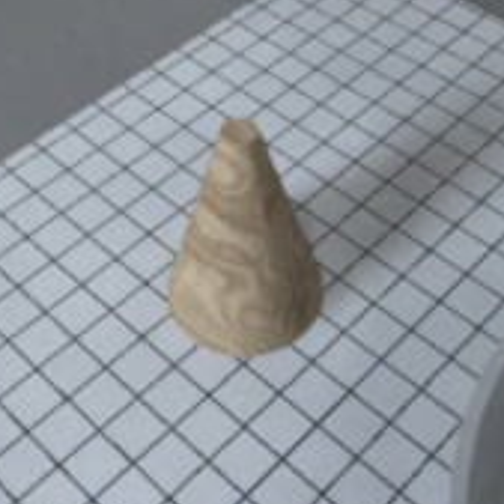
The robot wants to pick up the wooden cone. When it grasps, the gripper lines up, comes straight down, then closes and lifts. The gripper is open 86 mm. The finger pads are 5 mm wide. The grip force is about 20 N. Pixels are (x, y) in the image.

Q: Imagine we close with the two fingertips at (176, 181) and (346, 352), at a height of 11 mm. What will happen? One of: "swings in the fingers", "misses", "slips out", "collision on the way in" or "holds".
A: holds
